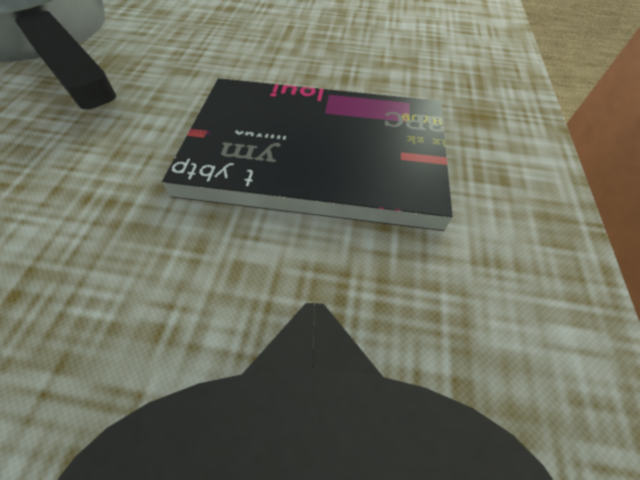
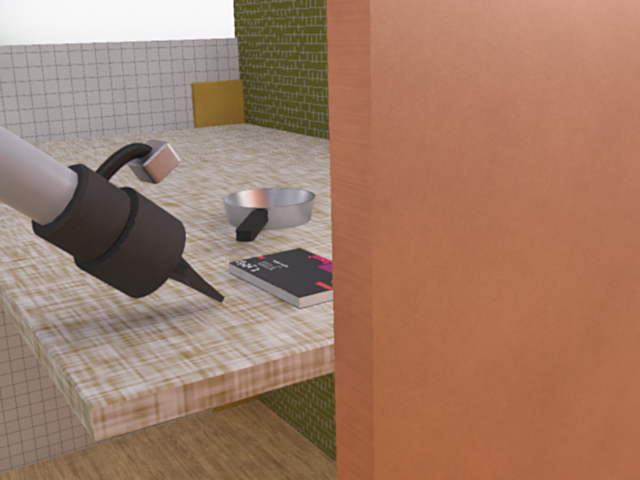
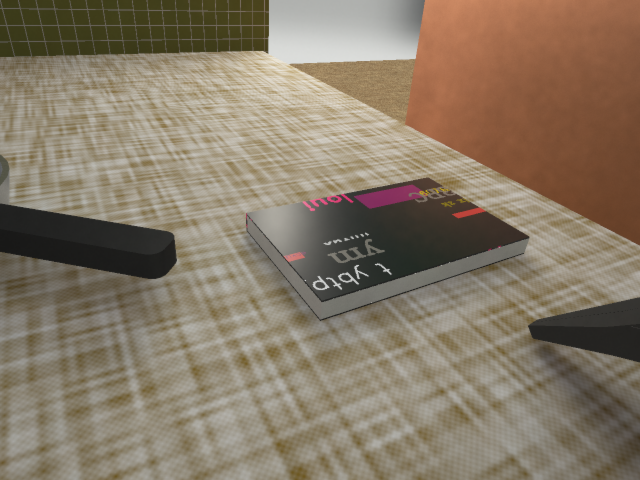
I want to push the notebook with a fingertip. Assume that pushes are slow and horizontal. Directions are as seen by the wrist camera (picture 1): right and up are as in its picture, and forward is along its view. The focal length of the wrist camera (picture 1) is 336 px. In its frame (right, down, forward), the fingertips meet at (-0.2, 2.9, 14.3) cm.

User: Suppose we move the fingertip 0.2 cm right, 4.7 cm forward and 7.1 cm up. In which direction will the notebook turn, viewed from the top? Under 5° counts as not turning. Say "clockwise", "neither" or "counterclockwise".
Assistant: neither
